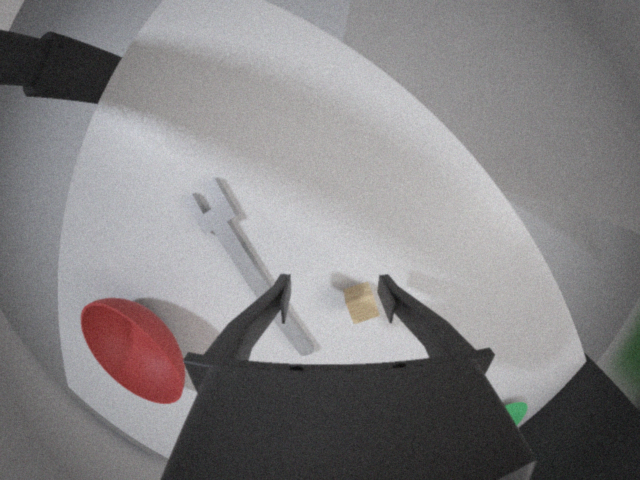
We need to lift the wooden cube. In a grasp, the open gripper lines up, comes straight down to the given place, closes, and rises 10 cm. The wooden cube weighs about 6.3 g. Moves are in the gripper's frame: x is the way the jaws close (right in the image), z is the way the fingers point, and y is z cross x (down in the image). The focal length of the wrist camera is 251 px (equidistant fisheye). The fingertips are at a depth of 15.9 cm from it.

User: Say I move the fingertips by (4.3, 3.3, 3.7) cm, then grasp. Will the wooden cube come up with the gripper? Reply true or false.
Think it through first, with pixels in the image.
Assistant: Open fingertips: (349, 298) and (412, 296)
Their height above the table: 0.3 cm
Way in: a finger hits the wooden cube at (351, 317).
Answer: false
